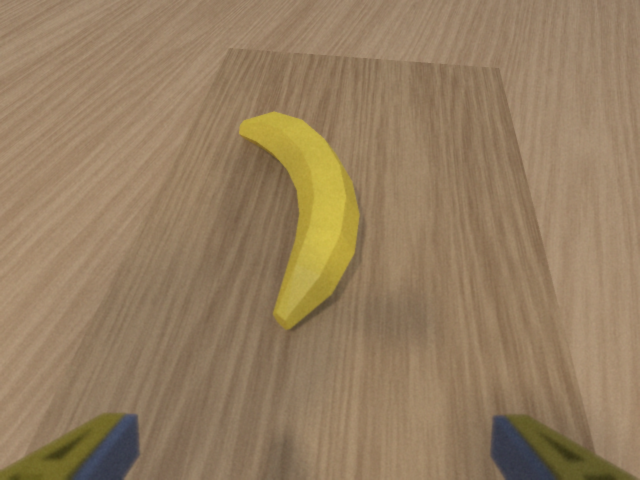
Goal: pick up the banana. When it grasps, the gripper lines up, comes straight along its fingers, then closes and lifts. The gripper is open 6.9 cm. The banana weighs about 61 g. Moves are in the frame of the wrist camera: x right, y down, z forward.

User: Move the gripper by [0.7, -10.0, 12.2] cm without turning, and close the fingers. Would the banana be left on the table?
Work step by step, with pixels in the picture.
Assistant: Open fingertips: [262, 111] and [403, 113]
Their height above the table: 4.4 cm
Way in: clear.
Between the pads: nothing. They close 2.2 cm to the side of it.
Answer: Yes.
